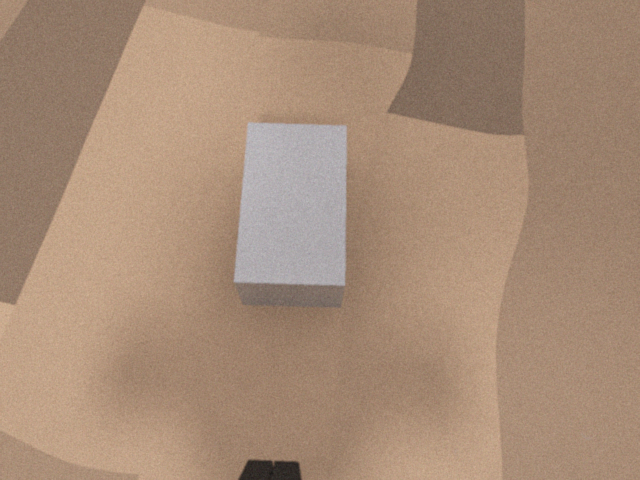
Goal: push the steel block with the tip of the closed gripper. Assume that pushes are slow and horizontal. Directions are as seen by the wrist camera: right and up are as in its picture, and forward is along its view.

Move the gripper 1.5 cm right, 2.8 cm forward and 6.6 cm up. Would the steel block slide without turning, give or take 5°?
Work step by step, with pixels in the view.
The push goes from [272, 479] to [325, 237].
In the view, it goes mostly up.
The center of mass is at [294, 215]. Projected to the push's height, it's at [294, 210].
The push's line passes right of the center of mass.
Pushing up, right of the center of mass, turns it counterclockwise.
Answer: No.

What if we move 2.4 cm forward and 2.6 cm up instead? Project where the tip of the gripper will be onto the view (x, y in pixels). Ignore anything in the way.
[279, 364]

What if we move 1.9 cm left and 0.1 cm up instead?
[204, 475]

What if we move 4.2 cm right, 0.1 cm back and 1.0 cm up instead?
[426, 445]
